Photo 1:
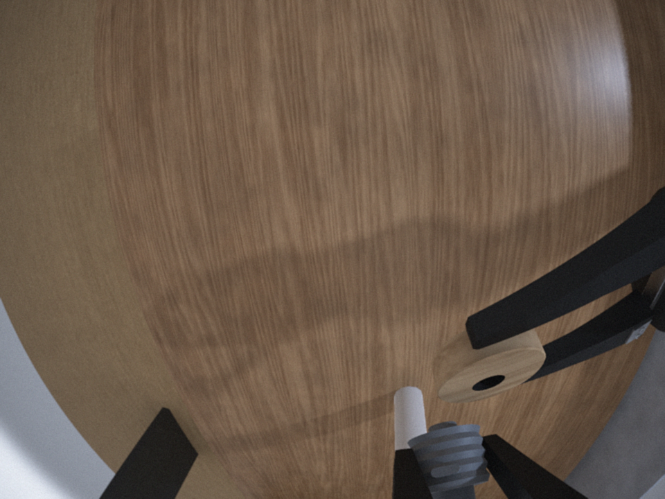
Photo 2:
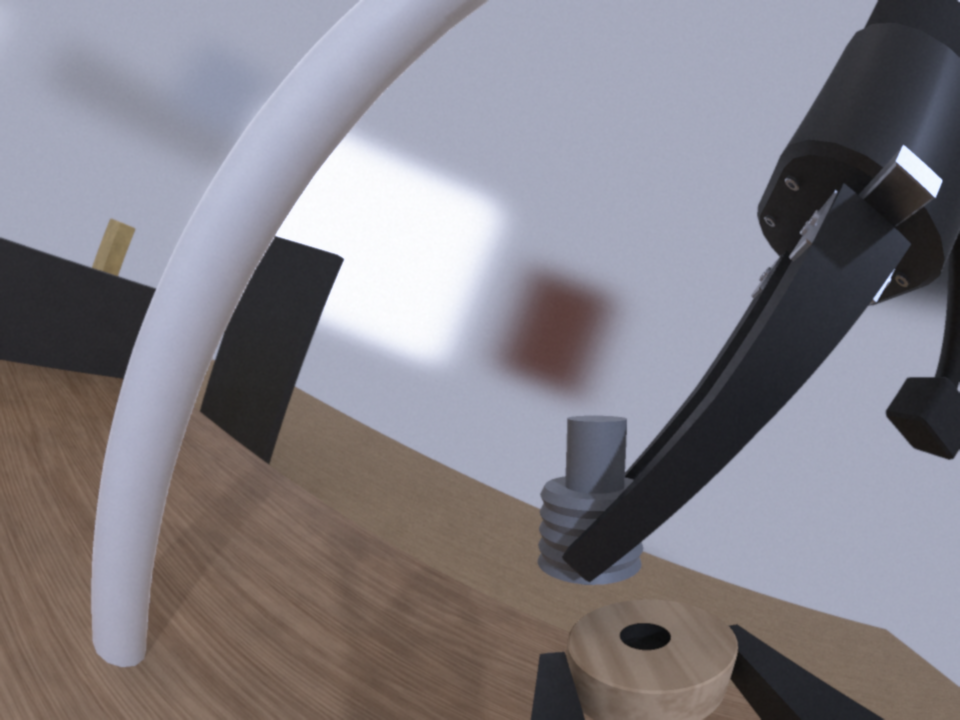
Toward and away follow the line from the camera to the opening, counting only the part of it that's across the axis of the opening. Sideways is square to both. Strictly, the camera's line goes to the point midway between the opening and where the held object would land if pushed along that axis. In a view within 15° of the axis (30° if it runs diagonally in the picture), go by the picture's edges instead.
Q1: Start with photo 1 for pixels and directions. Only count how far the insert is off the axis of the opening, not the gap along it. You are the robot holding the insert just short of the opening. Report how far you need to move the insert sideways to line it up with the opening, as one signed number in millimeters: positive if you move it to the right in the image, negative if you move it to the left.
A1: +25.9 mm
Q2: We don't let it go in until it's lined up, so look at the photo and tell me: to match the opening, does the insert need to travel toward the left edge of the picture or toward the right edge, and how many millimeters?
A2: Toward the right edge, 25.9 mm
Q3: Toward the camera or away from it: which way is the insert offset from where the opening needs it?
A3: Away
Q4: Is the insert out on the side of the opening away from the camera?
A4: Yes
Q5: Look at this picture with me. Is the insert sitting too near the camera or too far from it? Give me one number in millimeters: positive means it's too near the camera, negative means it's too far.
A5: -13.0 mm
